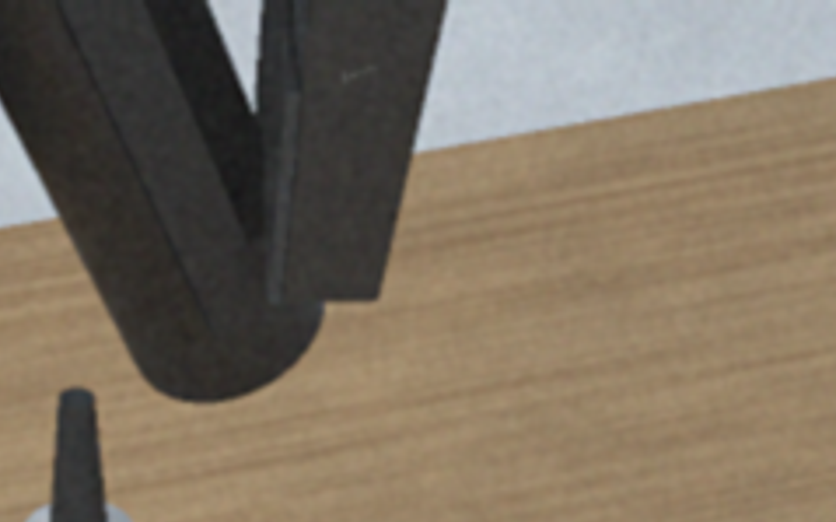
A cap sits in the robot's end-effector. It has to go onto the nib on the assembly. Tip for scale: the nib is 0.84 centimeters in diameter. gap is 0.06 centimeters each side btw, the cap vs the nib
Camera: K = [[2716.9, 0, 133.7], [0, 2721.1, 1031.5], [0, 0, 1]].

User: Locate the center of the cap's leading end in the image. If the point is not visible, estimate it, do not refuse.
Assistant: (228, 323)

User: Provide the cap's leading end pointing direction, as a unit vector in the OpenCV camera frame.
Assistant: [0.33, 0.42, 0.84]

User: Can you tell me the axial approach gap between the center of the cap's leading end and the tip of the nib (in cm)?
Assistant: 0.54

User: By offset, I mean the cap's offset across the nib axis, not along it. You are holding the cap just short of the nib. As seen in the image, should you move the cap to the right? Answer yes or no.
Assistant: No

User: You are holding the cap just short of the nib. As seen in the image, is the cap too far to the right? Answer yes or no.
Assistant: Yes

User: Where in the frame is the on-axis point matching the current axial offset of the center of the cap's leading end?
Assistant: (75, 323)

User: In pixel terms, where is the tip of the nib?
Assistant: (76, 397)

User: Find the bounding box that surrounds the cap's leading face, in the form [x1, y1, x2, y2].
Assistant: [133, 242, 327, 406]

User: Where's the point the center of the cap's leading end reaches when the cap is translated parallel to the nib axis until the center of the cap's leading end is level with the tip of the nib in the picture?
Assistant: (226, 397)

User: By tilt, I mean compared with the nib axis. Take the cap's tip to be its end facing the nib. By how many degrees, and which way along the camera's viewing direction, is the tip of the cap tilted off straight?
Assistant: 18° away from the camera

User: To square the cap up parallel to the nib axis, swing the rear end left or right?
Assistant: right

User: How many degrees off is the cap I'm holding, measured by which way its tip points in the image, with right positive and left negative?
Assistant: 19°

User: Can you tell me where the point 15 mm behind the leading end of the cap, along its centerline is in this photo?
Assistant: (153, 161)
